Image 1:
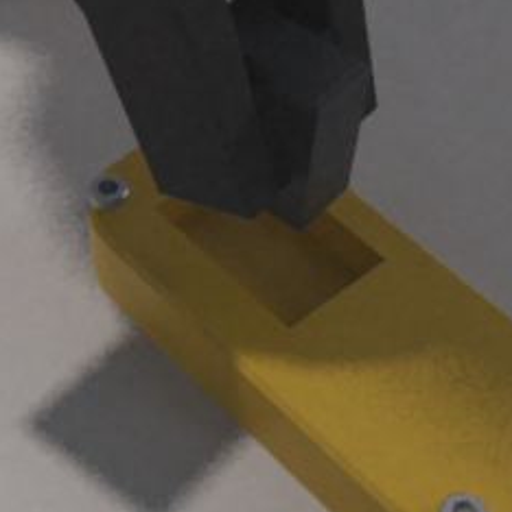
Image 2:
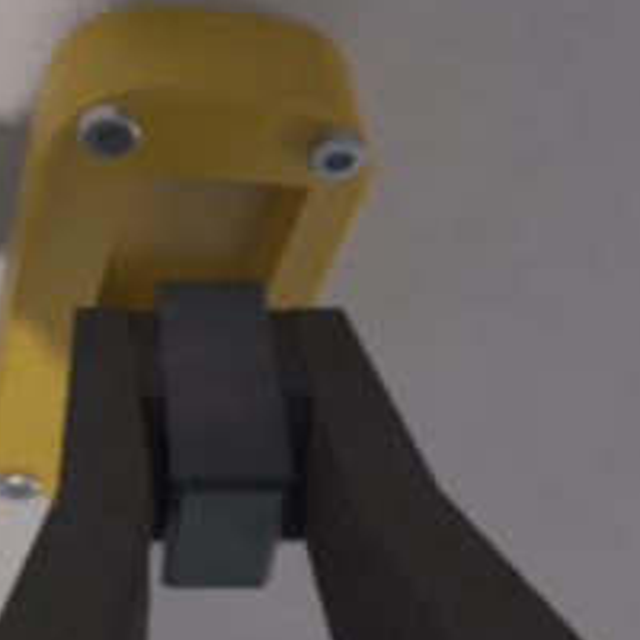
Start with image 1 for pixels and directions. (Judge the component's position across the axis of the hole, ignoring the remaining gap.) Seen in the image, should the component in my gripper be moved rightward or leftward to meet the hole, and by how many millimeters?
Rightward, 1.4 mm
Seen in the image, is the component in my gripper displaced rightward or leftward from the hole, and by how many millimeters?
Leftward, 1.4 mm
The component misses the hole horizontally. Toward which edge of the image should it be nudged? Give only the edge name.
right
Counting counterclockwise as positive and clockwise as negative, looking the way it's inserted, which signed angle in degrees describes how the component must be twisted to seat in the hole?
-9°
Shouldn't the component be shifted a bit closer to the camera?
Yes
